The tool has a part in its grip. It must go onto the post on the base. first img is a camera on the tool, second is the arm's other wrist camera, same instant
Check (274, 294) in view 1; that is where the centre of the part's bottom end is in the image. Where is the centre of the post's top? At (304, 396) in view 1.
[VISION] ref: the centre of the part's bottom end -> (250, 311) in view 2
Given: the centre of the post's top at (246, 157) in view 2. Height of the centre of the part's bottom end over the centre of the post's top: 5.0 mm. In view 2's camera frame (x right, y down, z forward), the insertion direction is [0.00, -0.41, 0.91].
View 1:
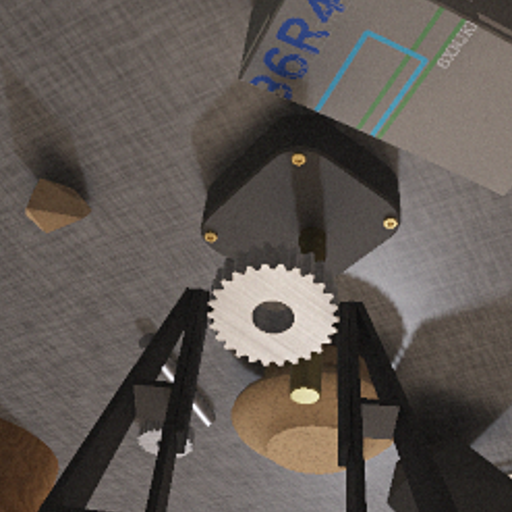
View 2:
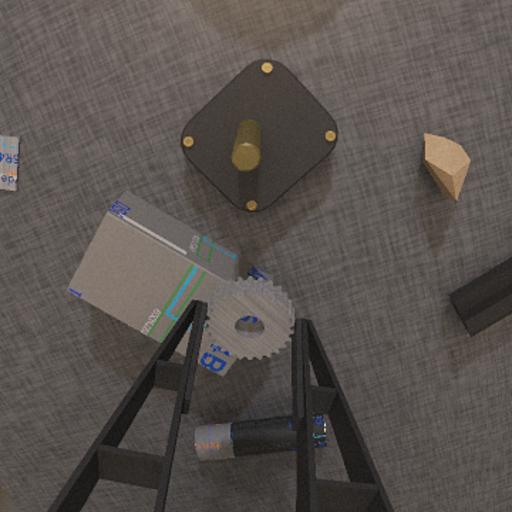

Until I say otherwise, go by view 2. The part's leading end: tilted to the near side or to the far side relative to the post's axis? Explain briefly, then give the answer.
Leading end at (250, 311)
10 mm back along its center line: (249, 333)
If it were straight, that would be at (250, 328)
The difference has a component of 6.0 px to the far side
At about 3.11 px/mm, that's 6.0 / 3.11 = 1.9 mm
Its tail end leans asin(1.9 / 10) = 11° that way, so its leading end points to the near side
Answer: near side

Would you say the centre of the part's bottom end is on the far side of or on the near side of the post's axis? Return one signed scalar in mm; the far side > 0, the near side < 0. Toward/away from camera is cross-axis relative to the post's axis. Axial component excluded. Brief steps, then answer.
View 2: leading end at (250, 311), post at (246, 157)
View 1: leading end at (274, 294), post at (304, 396)
Let g be the gap along the axis, d the offset away from view 2's camera, and s the offset to the right in view 2
s ≈ 3.6 mm
In view 2 it looks 44.4 mm out along the axis: 0.19 g + 0.98 d - 0.06 s = 44.4
In view 1 it looks -20.0 mm out along the axis: 0.84 g - 0.55 d + 0.04 s = -20.0
Solving: g = 5.2 mm, d = 44.5 mm
Answer: 44.5

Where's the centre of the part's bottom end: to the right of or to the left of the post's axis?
right

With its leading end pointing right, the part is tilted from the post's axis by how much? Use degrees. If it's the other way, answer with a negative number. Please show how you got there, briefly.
Leading end at (250, 311)
10 mm back along its center line: (249, 333)
If it were straight, that would be at (250, 328)
The difference has a component of 1.1 px left
At about 3.57 px/mm, that's 1.1 / 3.57 = 0.3 mm
Its tail end leans asin(0.3 / 10) = 2° that way, so its leading end points right
Answer: 2
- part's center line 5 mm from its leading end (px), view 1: (273, 310)
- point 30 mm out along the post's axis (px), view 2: (243, 183)
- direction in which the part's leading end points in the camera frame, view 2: [0.04, -0.58, 0.81]
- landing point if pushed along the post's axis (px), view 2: (251, 304)
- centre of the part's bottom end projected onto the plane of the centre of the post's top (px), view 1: (276, 276)
